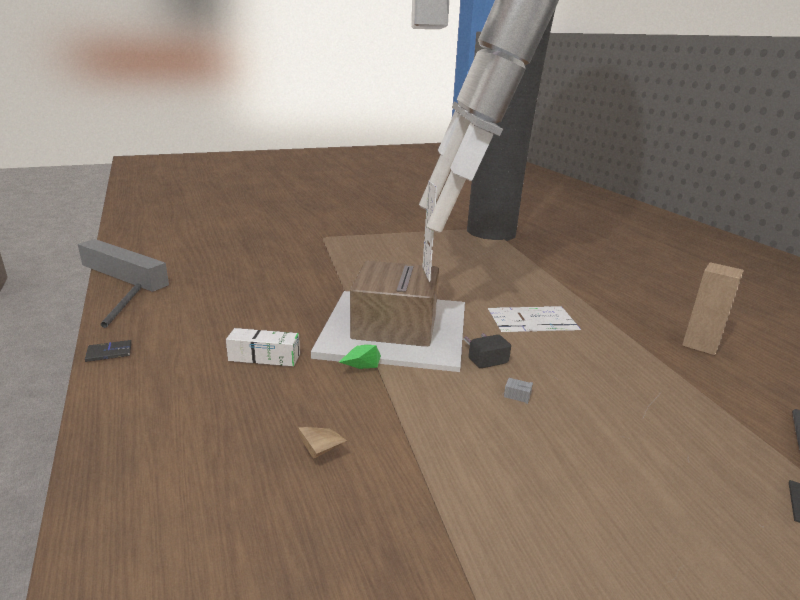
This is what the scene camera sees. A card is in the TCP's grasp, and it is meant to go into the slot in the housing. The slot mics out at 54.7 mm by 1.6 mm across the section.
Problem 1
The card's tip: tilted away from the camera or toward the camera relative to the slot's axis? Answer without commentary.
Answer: toward
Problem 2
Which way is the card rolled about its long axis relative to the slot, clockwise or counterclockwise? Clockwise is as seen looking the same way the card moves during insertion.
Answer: counterclockwise
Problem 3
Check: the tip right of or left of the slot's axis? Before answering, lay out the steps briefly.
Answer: Tip at (426, 274), slot at (405, 277)
Gap along the axis ≈ 6.4 mm
Pushed straight in, it lands at (425, 280)
Its miss has a component of 20.5 px right
Scale that way ≈ 1.03 px/mm
Offset = 20.5 / 1.03 = 19.9 mm
Answer: right
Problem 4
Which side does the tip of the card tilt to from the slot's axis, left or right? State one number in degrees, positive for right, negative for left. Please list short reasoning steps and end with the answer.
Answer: Tip at (426, 274)
50 mm back along its center line: (429, 222)
If it were straight, that would be at (429, 224)
The difference has a component of 0.7 px right
At about 1.08 px/mm, that's 0.7 / 1.08 = 0.6 mm
Its top leans asin(0.6 / 50) = 1° that way, so its tip points left
Answer: -1
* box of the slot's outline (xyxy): [400, 267, 409, 288]
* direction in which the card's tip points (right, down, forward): [-0.05, 0.95, 0.30]
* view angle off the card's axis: 75°
